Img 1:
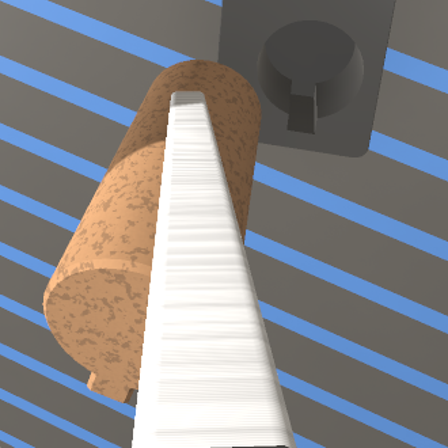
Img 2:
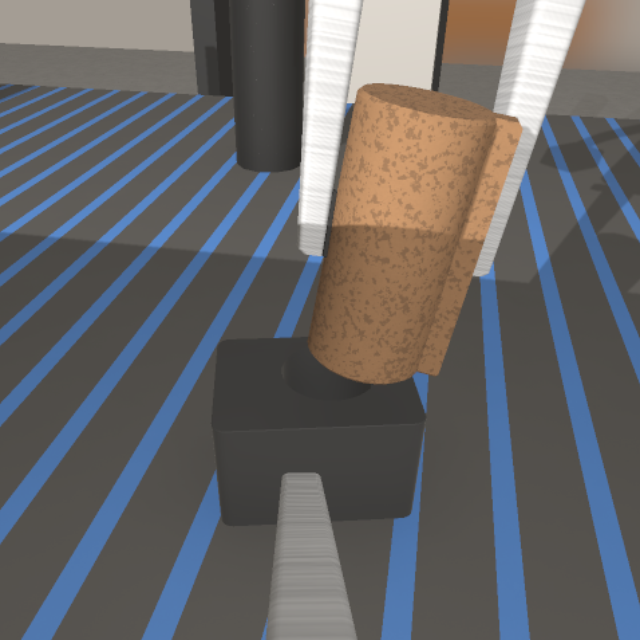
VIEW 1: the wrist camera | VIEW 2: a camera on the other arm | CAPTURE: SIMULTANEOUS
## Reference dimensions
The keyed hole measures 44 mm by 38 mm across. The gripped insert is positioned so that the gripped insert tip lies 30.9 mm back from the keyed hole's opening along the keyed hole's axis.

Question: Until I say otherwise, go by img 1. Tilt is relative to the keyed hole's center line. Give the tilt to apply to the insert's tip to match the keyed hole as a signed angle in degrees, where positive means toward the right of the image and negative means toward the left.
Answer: +3°
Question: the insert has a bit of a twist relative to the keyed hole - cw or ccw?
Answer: cw
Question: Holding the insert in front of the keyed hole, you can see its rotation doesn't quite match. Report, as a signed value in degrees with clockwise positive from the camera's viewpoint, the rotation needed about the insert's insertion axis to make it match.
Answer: -15 degrees
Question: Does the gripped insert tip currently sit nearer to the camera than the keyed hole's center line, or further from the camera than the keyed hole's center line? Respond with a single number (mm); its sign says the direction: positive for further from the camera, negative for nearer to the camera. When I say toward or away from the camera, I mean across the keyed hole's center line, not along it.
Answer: +10.8
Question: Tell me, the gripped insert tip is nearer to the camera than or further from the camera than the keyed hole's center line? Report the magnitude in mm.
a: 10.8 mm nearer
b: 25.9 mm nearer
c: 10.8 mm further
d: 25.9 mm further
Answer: c
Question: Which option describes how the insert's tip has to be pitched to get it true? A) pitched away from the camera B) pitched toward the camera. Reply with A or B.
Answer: A
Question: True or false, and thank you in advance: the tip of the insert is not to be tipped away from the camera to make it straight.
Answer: False
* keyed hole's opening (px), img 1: (309, 70)
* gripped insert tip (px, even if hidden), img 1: (203, 108)
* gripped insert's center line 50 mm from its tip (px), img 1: (167, 223)
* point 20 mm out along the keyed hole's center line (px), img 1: (309, 91)
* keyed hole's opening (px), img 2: (329, 370)
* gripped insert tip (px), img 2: (363, 352)
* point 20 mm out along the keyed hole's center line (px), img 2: (331, 327)
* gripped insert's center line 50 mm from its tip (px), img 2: (401, 205)
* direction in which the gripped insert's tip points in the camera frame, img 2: [-0.17, 0.82, 0.55]
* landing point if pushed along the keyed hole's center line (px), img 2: (357, 424)
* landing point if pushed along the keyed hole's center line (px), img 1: (219, 76)
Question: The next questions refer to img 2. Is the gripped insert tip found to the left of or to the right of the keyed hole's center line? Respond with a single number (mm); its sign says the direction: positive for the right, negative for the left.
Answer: +11.6
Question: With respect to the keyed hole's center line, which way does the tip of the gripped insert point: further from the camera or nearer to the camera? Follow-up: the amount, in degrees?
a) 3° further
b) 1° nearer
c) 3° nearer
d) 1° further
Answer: c
